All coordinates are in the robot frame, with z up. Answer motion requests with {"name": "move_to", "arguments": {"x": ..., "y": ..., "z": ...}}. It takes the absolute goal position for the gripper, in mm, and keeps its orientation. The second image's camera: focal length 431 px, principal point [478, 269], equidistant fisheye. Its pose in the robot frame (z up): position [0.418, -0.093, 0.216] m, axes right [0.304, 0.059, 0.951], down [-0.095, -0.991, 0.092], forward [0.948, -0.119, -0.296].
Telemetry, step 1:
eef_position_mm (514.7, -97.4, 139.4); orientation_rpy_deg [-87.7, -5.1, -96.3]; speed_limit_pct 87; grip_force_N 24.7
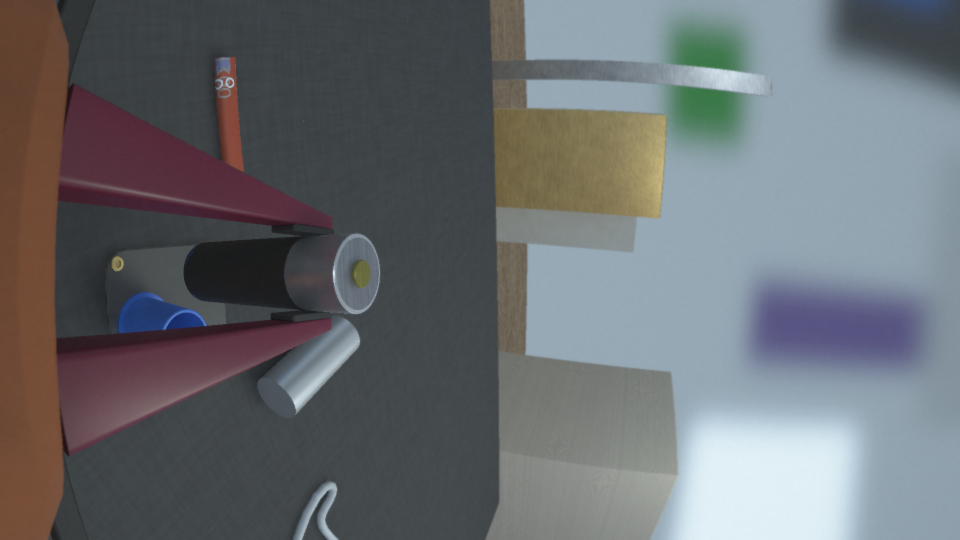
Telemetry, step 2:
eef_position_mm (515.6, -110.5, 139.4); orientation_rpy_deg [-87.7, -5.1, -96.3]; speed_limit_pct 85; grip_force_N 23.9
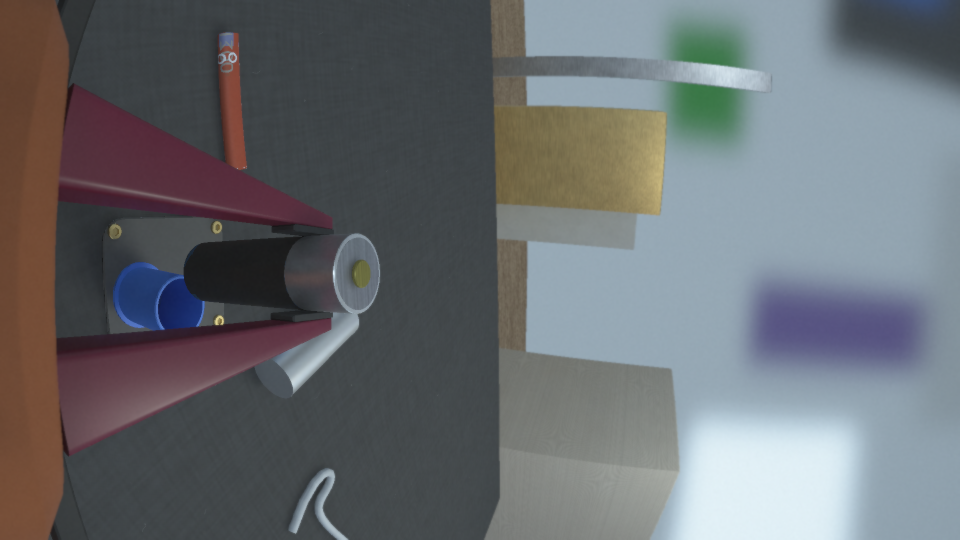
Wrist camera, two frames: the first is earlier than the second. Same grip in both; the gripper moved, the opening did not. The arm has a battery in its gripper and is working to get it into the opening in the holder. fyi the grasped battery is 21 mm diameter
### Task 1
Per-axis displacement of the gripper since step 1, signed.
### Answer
(0.9, -13.1, 0.0)
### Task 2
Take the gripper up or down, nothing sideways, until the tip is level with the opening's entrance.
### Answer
{"name": "move_to", "arguments": {"x": 515.6, "y": -110.5, "z": 126.4}}
